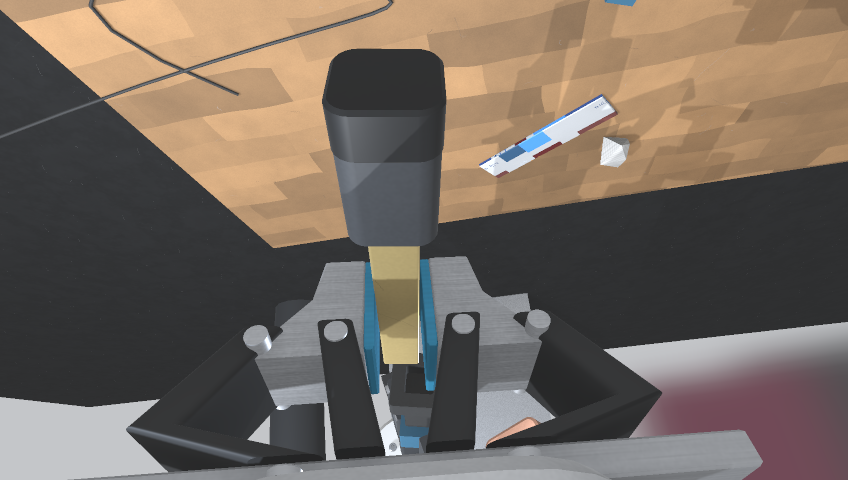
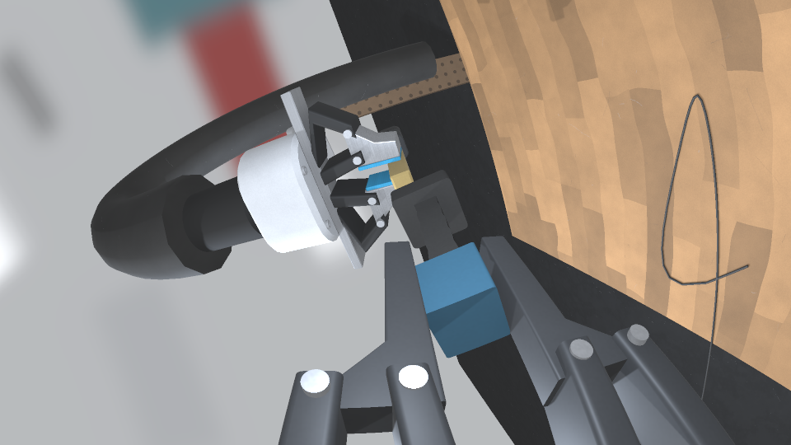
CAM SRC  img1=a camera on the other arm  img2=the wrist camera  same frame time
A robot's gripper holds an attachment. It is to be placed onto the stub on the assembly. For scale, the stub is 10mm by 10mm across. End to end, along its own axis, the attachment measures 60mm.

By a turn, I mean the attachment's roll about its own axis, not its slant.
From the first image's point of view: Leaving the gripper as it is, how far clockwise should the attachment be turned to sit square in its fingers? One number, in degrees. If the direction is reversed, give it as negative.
-23.9
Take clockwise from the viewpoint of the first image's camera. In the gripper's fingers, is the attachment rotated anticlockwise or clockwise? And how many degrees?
Clockwise, 23.9 degrees
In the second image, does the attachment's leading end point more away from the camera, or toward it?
Away
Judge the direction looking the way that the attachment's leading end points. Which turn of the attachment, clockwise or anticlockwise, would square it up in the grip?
Clockwise
